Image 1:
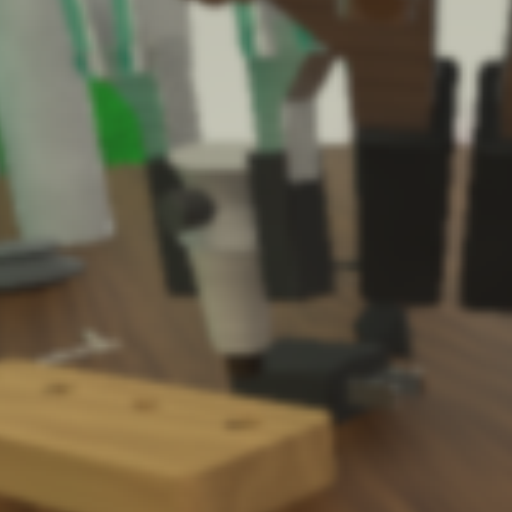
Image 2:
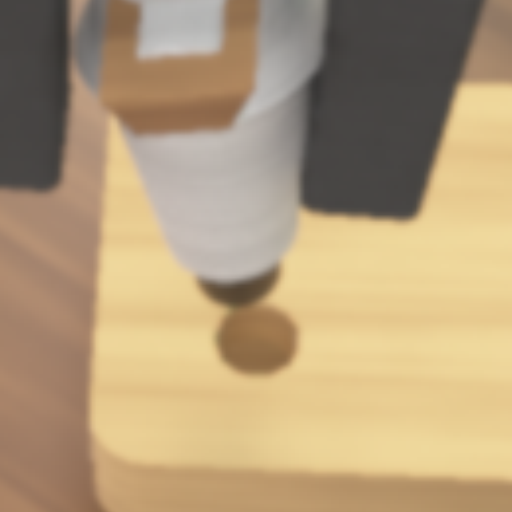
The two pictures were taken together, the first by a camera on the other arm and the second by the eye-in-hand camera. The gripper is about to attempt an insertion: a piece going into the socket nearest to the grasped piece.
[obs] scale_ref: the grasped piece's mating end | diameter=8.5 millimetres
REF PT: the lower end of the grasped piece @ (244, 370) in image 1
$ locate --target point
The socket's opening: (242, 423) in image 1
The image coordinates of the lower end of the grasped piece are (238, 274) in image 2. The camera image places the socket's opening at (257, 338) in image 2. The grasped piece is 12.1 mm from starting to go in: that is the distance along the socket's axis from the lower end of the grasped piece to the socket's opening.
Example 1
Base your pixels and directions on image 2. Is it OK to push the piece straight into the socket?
Not yet. Swing the piece's rear end 9 deg right and 5 deg towards the camera, pivoting on its tip. Shift the piece 2.4 mm right and 0.8 mm away from the camera. Then slide it straight in.
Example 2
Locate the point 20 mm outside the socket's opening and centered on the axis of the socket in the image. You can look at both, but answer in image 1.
(230, 335)
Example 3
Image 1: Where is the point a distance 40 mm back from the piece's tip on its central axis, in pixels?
(226, 185)
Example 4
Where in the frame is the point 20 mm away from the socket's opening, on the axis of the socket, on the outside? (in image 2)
(269, 219)
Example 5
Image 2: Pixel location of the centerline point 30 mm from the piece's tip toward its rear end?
(202, 30)
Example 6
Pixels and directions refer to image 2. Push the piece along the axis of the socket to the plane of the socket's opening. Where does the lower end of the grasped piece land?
(233, 343)
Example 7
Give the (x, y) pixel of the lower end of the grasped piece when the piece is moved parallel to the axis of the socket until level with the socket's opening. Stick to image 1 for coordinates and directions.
(251, 423)
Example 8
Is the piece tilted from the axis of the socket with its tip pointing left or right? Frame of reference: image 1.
left
